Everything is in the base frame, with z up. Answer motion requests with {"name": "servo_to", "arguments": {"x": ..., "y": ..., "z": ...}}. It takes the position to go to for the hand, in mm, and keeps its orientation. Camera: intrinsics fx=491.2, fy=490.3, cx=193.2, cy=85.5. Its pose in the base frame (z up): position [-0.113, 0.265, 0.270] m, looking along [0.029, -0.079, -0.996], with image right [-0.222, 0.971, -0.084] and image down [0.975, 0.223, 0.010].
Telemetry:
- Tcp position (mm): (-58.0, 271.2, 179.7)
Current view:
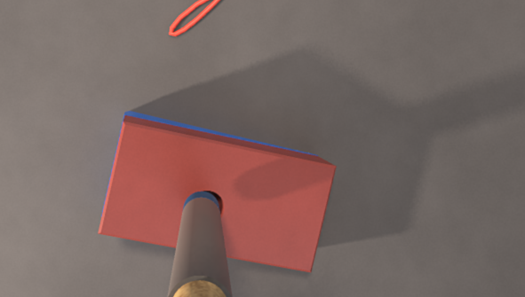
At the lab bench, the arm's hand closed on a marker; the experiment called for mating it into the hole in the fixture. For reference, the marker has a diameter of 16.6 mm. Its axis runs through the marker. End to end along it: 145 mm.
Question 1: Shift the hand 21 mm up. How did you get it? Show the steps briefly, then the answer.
Now at (-58.0, 271.2, 179.7)
Move by (0.0, 0.0, 21.0)
x: -58.0 + 0.0 = -58.0
y: 271.2 + 0.0 = 271.2
z: 179.7 + 21.0 = 200.7
Answer: {"name": "servo_to", "arguments": {"x": -58.0, "y": 271.2, "z": 200.7}}
